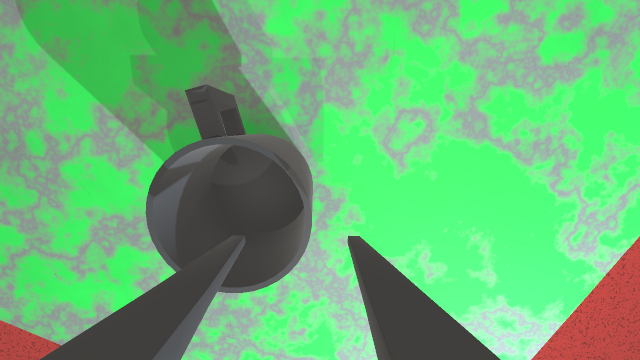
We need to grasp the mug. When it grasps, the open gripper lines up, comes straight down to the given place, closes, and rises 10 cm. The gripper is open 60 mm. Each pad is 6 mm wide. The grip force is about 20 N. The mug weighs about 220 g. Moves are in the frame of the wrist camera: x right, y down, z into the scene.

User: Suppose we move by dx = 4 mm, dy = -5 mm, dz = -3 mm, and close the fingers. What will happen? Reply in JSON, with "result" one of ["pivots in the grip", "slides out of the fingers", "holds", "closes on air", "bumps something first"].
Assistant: {"result": "holds"}
